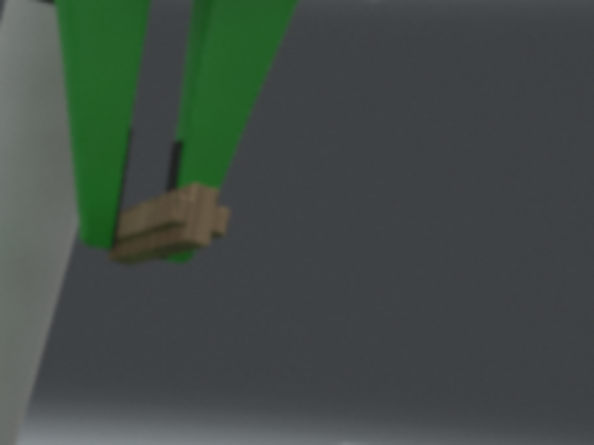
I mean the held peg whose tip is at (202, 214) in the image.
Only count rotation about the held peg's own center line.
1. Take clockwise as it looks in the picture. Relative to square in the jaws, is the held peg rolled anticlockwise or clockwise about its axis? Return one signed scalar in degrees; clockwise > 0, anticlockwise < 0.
4.5
